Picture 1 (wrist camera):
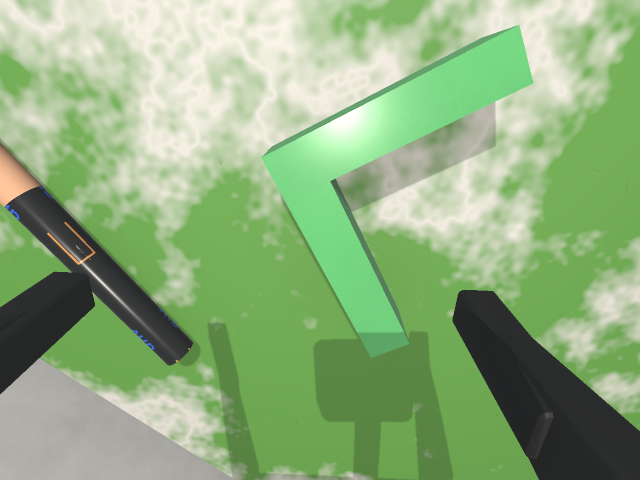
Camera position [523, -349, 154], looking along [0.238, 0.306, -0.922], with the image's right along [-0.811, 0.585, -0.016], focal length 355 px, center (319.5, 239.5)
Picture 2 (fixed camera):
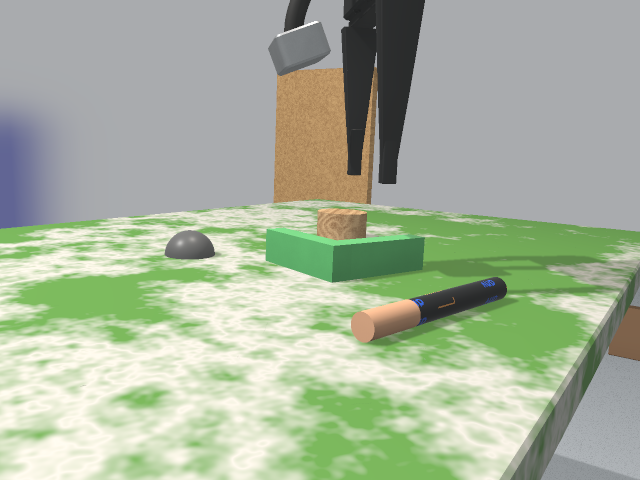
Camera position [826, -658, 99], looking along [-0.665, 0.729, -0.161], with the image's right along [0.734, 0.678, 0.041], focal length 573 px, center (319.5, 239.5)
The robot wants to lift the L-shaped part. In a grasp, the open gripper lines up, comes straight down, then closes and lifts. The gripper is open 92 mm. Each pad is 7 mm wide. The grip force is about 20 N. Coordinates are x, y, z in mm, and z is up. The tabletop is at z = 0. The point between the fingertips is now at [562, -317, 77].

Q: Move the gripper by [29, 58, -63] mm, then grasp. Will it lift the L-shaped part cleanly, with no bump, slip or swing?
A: No.
